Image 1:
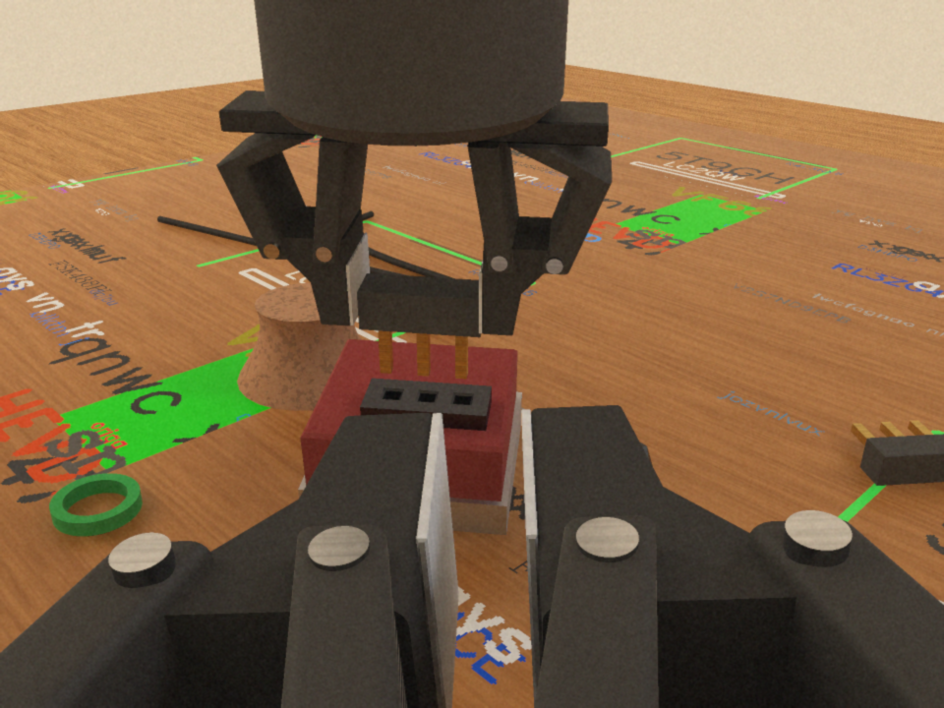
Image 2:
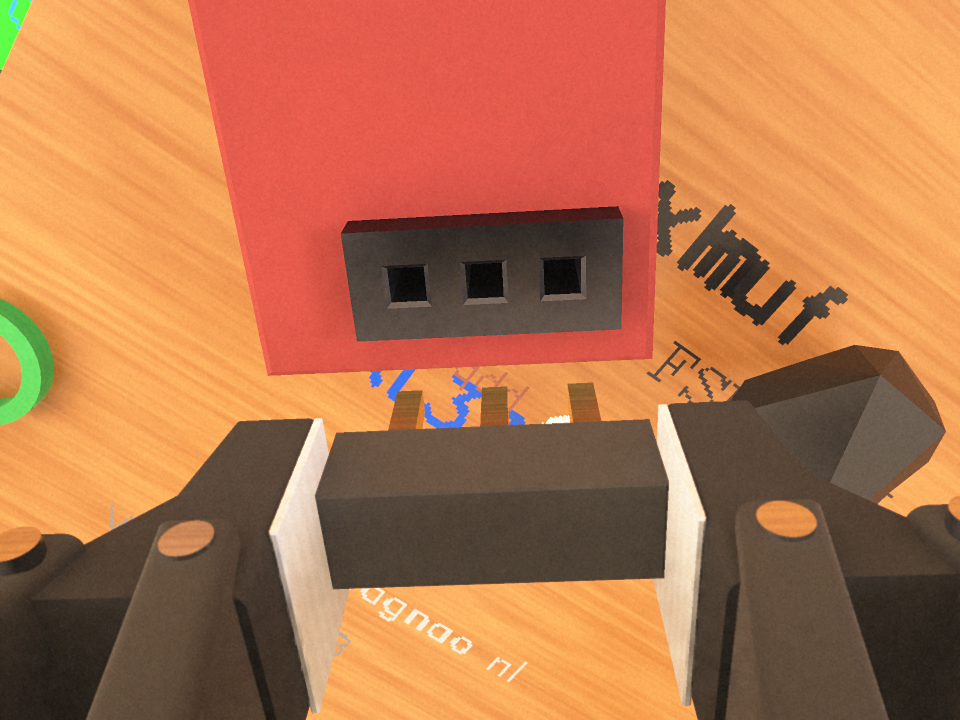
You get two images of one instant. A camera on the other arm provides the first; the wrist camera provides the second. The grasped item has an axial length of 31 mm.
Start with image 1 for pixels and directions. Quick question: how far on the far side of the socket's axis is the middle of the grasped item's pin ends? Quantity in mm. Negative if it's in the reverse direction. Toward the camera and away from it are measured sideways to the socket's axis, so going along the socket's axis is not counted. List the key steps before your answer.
Image 1: leading end at [424, 372], socket at [427, 396]
Image 2: leading end at [495, 398], socket at [484, 282]
Let g be the gap along the axis, d the offset away from image 1's camera, and s the offset to the right in image 1
s ≈ -0.8 mm
In image 1 it looks 7.4 mm out along the axis: 0.83 g + 0.55 d = 7.4
In image 2 it looks 16.1 mm out along the axis: 0.37 g - 0.88 d - 0.28 s = 16.1
Solving: g = 16.3 mm, d = -11.2 mm
=> -11.2
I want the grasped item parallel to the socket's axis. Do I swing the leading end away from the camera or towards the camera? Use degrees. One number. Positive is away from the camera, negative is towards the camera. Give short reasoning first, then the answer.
If it were straight, the grasped item would be seen about 58° from end-on
It's seen about 58° from end-on
Its back end leans 58 - 58 = 0°
=> 0
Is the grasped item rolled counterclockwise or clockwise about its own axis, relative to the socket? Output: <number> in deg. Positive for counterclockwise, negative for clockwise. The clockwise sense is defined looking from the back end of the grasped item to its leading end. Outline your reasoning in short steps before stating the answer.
Across its leading end, its midline runs from [381, 369] to [467, 376]
Matched to the socket, that would run from [381, 369] to [467, 376]
So it's rolled about 0°
=> 0
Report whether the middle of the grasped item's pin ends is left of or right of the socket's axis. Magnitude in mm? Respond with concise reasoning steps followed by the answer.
Leading end at [424, 372], socket at [427, 396]
Gap along the axis ≈ 16.3 mm
Pushed straight in, it lands at [425, 415]
Its miss has a component of 2.3 px left
Scale that way ≈ 3.02 px/mm
Offset = 2.3 / 3.02 = 0.8 mm
=> left, 0.8 mm
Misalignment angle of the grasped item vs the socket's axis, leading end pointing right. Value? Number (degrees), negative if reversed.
0
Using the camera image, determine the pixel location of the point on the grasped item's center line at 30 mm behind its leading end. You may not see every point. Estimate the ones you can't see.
[422, 287]
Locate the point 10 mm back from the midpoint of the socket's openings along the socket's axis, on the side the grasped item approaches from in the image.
[426, 371]
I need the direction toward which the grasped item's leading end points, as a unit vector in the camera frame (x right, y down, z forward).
[-0.01, 0.86, 0.51]
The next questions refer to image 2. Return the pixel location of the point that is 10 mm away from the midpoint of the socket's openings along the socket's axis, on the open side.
[482, 309]
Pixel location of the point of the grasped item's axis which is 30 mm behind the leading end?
[493, 535]
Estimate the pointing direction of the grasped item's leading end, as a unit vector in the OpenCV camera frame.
[0.02, -0.45, 0.89]
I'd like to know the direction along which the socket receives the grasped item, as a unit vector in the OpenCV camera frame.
[0.03, -0.46, 0.89]
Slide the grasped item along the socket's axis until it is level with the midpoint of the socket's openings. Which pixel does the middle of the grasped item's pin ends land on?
[496, 346]
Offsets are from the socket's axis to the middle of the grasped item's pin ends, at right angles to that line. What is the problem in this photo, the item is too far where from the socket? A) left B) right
B
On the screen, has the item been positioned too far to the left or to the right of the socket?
It has been positioned too far to the right.
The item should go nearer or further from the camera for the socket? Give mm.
Nearer, 10.9 mm.
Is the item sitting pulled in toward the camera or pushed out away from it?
Pushed out away from the camera, 10.9 mm.
